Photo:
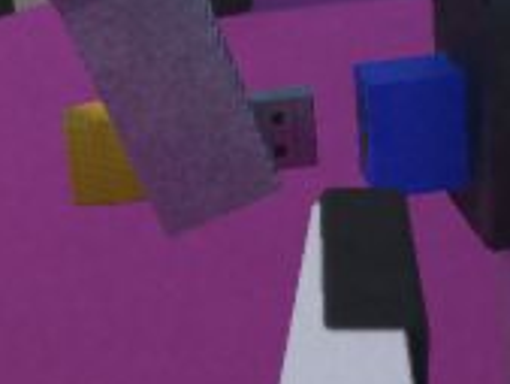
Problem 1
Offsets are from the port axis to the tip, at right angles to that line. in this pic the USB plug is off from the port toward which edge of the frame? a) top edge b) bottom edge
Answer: a

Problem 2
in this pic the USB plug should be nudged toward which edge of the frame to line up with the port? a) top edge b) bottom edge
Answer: b
